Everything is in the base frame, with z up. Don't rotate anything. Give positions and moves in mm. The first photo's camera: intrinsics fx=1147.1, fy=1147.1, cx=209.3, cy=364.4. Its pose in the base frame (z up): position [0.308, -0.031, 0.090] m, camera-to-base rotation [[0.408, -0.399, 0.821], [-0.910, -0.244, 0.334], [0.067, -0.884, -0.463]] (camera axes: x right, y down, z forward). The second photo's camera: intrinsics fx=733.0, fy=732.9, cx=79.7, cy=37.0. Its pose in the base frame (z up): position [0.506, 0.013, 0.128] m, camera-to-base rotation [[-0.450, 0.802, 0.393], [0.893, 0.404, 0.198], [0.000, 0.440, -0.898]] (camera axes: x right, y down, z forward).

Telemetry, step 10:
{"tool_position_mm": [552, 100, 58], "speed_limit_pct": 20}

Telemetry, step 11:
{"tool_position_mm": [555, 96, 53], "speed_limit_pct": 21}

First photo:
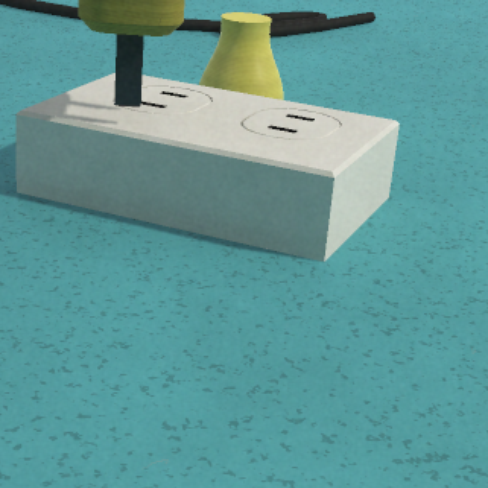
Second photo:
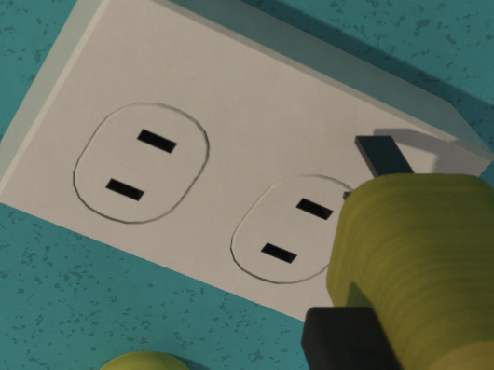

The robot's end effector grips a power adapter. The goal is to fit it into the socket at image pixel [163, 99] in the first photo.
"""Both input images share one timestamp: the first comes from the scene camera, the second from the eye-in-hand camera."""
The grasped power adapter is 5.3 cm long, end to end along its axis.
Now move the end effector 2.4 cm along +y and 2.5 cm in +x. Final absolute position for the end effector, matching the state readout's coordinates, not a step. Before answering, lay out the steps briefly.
Now at [555, 96, 53]
Move by [25, 24, 0]
x: 555 + 25 = 580
y: 96 + 24 = 120
z: 53 + 0 = 53
=> [580, 120, 53]
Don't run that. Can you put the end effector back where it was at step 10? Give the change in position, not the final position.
[-3, 4, 5]
